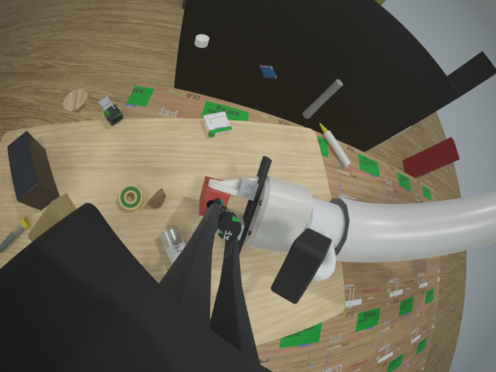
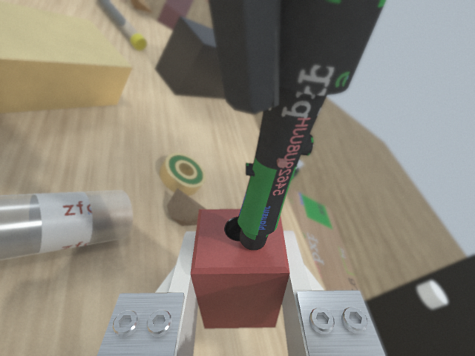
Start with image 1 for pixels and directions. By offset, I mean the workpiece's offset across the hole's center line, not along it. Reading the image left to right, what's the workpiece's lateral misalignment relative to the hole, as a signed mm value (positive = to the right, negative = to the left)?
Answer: +6 mm

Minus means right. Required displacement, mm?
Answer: 6 mm

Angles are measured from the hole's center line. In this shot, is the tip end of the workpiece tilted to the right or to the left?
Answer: It's tilted to the left.

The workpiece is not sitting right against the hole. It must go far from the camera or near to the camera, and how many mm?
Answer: Far from the camera, by 2 mm.

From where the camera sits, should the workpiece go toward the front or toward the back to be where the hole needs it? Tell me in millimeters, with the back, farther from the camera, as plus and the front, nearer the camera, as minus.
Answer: +2 mm

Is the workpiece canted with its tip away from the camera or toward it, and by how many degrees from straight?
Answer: Tip away from the camera, 7°

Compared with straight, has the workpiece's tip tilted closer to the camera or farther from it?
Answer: Farther from the camera.

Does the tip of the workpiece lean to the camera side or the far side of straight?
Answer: It leans to the far side, by 7°.
